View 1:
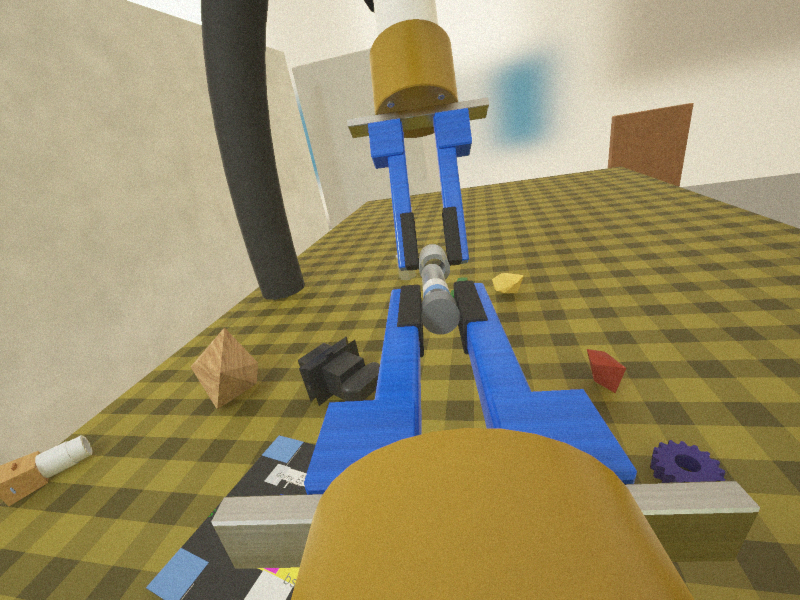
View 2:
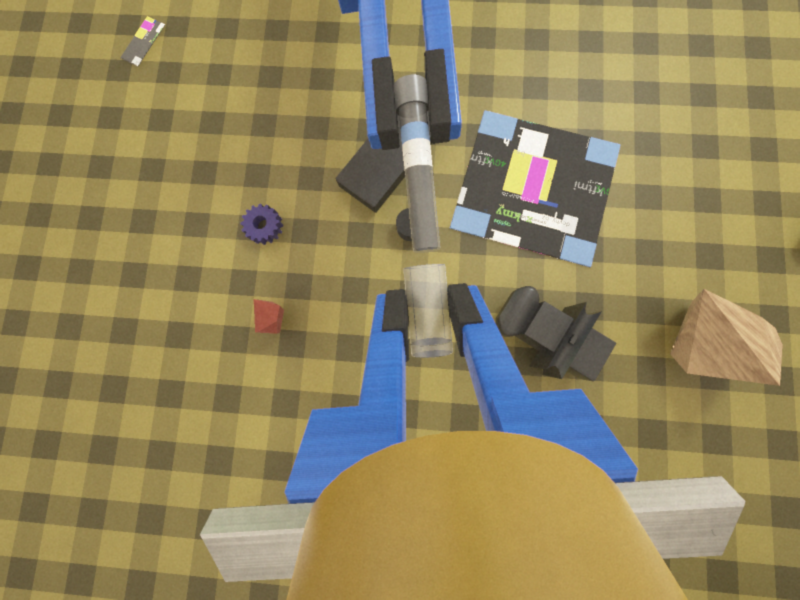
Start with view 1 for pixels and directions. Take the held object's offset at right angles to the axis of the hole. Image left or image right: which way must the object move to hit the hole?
Image right

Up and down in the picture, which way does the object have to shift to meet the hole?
Up

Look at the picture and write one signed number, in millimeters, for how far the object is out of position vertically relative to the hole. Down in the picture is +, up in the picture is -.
+1 mm
